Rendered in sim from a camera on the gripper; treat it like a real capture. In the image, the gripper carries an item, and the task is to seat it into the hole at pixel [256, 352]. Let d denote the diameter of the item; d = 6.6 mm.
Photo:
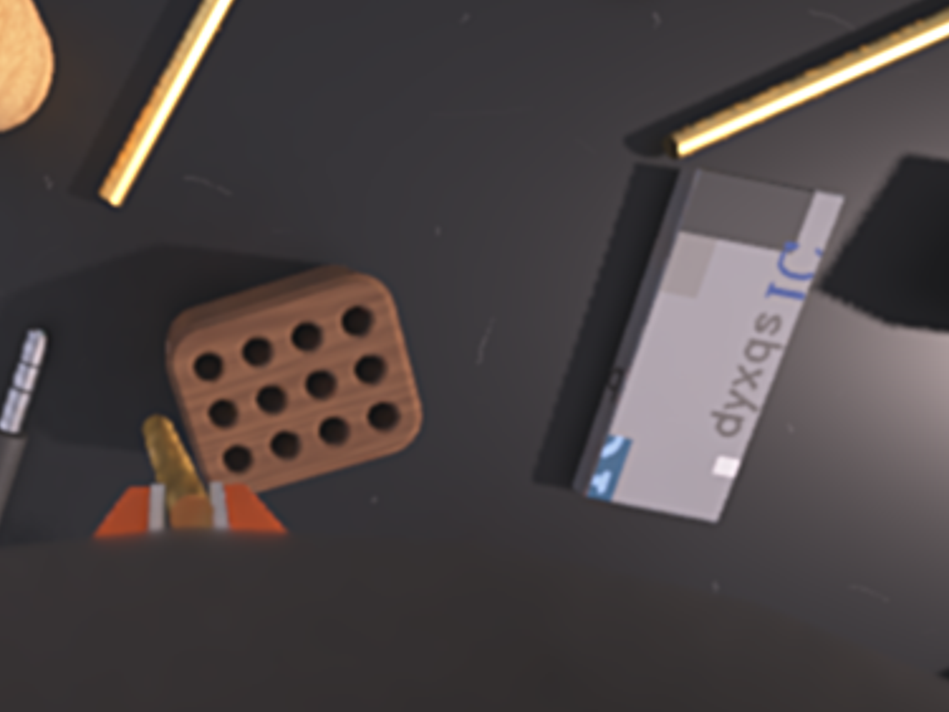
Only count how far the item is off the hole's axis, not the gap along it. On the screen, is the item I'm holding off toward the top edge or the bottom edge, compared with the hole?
bottom
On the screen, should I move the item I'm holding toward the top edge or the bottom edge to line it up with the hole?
top
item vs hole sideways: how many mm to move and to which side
23.4 mm, right
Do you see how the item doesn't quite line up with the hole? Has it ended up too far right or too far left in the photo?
It's ended up too far left.
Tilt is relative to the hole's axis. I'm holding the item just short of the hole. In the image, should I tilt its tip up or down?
Up
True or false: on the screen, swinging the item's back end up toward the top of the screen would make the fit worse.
True
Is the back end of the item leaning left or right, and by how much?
Right, 5°
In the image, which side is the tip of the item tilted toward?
Left
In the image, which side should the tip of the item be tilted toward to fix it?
Right
